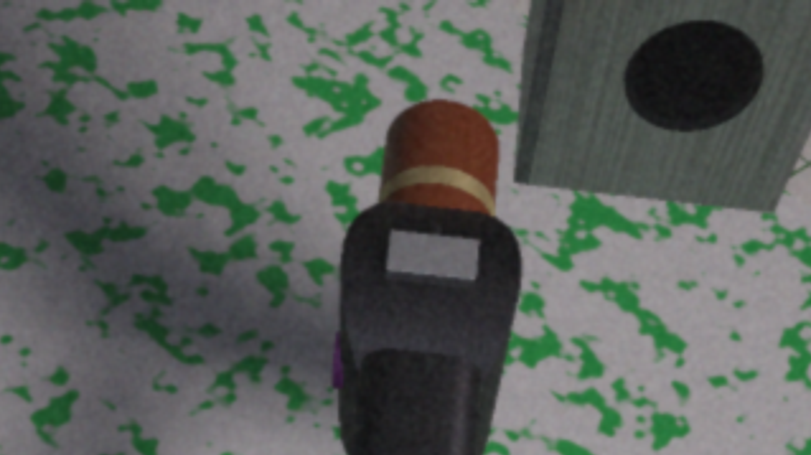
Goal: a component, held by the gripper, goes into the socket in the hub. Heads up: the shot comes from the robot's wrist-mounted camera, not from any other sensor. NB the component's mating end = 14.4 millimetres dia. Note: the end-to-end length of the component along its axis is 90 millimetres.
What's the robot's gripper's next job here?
Move the component 30 mm to the right and 6 mm nearer to the camera. Then slide it straight in.
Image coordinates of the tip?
[442, 143]
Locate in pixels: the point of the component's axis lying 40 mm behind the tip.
[416, 415]
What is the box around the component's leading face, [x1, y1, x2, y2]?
[388, 99, 497, 183]
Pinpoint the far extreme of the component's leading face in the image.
[445, 183]
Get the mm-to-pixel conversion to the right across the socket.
8.4
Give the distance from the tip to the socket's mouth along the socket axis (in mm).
5 mm
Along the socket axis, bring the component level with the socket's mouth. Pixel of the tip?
[445, 111]
